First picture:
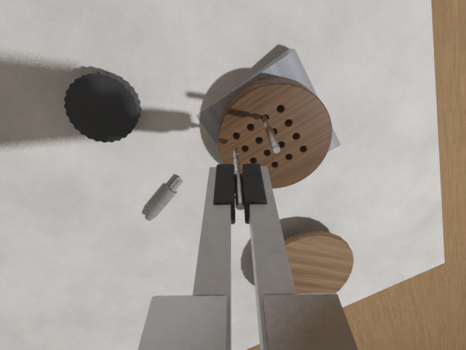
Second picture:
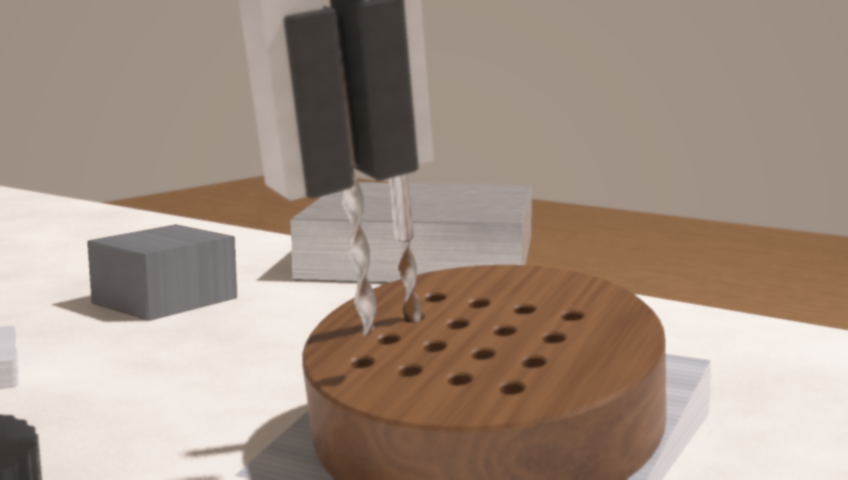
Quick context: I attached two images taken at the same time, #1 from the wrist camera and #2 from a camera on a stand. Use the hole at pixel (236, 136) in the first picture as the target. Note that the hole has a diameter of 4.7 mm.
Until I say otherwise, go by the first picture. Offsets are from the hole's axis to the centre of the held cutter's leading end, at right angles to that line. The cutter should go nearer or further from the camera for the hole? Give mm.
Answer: Nearer, 5.3 mm.
